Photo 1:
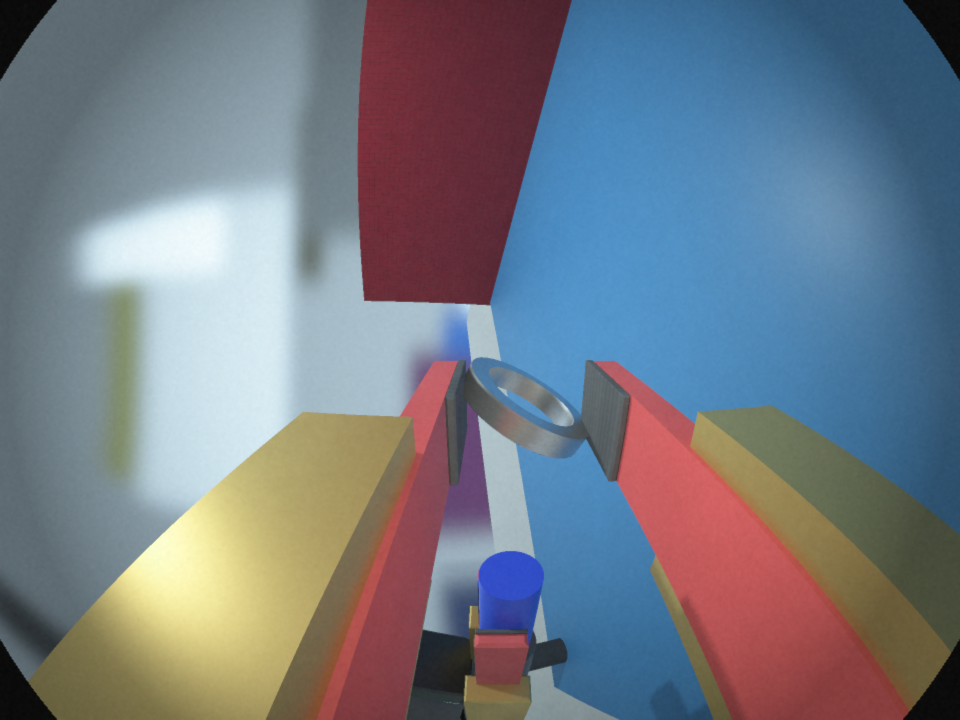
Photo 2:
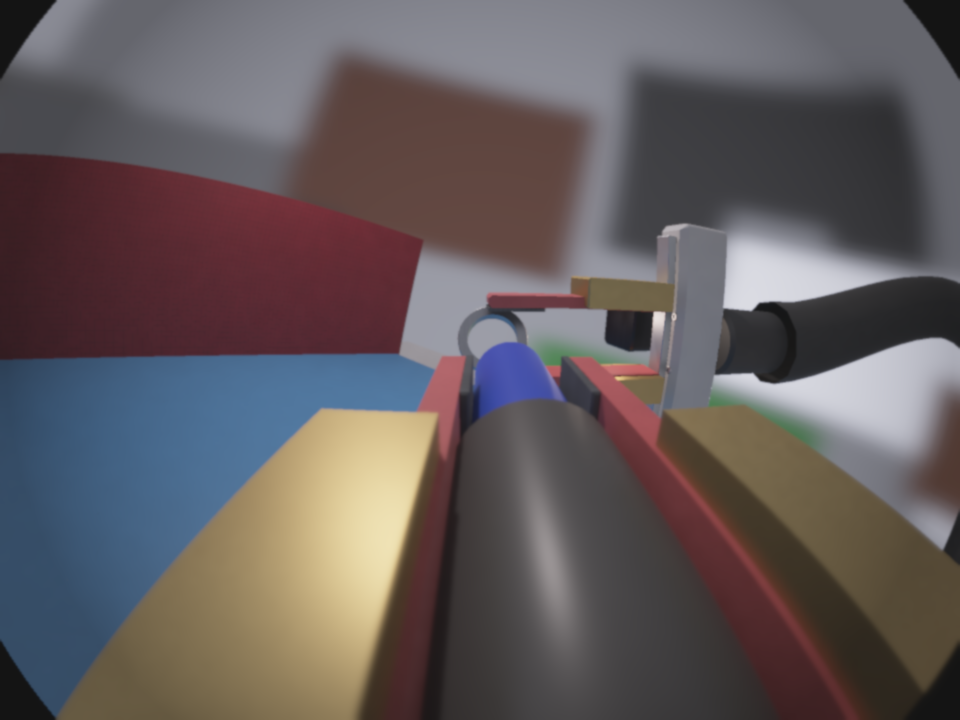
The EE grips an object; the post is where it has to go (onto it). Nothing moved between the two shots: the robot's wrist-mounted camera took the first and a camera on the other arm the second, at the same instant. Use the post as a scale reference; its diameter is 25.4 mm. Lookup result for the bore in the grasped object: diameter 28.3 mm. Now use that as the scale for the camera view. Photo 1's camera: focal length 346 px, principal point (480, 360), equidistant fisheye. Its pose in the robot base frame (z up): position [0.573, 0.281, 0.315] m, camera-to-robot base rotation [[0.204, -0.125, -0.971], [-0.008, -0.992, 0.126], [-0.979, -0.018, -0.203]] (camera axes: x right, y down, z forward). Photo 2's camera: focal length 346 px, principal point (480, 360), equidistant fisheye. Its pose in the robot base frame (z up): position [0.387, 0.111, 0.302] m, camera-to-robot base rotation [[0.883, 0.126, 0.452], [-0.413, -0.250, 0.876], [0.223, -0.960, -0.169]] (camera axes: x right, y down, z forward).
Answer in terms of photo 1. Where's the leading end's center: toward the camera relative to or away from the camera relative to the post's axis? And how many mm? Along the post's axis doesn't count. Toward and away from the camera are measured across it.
4 mm away

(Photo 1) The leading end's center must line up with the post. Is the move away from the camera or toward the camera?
Toward

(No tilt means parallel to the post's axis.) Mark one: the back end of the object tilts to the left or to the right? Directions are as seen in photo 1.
right

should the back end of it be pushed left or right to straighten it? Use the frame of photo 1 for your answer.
left

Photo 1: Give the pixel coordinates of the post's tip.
(511, 574)

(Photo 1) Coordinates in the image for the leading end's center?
(520, 413)

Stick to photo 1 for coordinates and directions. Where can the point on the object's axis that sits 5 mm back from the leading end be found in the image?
(529, 400)

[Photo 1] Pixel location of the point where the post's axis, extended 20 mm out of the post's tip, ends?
(514, 541)

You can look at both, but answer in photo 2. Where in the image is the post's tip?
(510, 376)

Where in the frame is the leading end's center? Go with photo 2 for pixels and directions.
(492, 338)

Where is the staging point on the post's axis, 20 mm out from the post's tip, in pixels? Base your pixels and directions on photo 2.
(506, 361)

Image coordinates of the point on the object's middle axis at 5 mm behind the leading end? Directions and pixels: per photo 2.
(492, 340)

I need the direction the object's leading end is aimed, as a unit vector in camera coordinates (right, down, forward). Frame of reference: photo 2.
[0.00, -0.24, -0.97]

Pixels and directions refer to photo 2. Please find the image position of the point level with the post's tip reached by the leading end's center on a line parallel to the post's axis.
(498, 376)

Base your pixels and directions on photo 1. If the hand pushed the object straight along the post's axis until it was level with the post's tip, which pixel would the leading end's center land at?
(511, 566)
